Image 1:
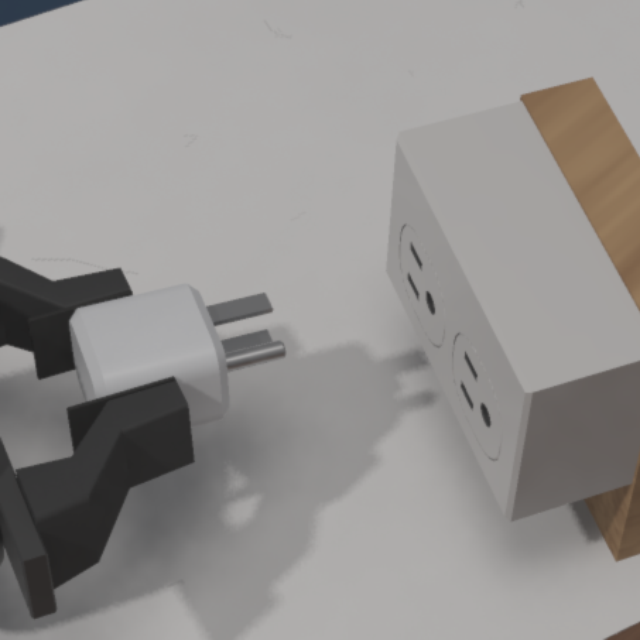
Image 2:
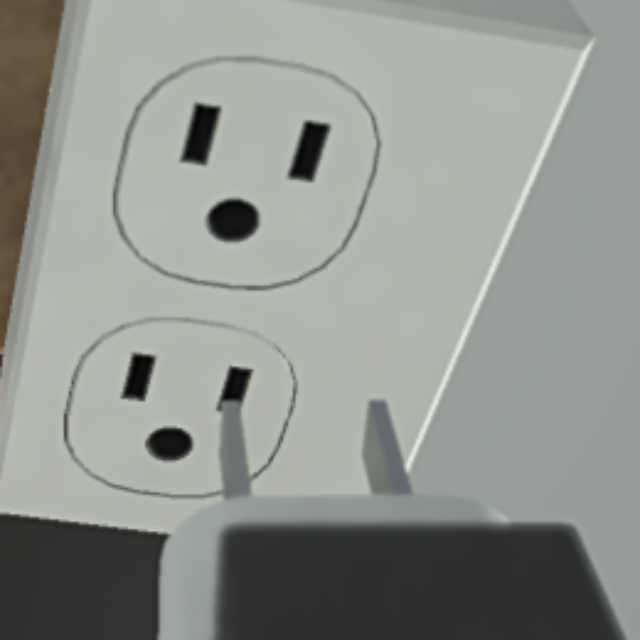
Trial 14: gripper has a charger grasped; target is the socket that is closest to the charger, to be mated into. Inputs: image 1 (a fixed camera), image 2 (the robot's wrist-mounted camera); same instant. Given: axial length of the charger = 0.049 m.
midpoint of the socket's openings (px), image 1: (421, 285)
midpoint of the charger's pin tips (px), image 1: (276, 333)
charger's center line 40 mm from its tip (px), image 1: (120, 371)
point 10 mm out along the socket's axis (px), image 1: (385, 295)
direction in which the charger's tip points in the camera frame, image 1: [0.92, -0.22, 0.32]
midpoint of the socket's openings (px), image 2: (244, 180)
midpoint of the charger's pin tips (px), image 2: (296, 468)
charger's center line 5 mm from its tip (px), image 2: (304, 509)
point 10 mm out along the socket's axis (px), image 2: (252, 230)
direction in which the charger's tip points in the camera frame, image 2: [-0.01, -0.50, 0.87]
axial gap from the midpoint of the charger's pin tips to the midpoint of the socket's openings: 41.0 mm
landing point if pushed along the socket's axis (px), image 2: (254, 208)
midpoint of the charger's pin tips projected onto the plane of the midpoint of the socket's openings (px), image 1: (427, 291)

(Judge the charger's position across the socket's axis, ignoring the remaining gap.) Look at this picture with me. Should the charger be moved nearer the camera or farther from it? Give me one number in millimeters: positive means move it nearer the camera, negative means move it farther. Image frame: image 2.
+4.3 mm

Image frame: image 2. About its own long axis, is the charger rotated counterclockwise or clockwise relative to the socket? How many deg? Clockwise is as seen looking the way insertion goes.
counterclockwise, 10.5°

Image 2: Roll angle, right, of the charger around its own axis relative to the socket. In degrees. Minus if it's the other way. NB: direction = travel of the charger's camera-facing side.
-10.5

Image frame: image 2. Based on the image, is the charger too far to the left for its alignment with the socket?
No

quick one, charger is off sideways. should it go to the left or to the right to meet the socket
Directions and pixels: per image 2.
to the left

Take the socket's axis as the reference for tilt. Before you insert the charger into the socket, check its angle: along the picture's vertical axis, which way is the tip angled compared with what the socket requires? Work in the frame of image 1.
Down

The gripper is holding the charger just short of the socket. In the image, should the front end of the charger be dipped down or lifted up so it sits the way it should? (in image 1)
up
